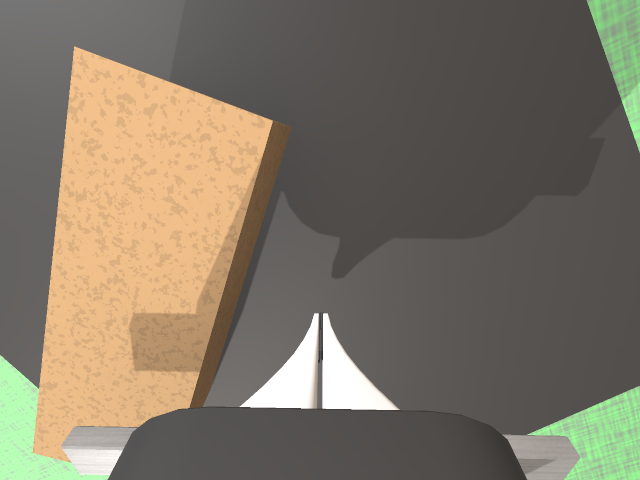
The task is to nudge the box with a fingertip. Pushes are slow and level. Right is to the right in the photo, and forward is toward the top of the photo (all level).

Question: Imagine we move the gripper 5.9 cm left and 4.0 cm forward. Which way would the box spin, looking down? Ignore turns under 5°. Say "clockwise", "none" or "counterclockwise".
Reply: counterclockwise

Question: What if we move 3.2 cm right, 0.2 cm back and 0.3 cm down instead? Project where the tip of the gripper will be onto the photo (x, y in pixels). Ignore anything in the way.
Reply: (394, 319)
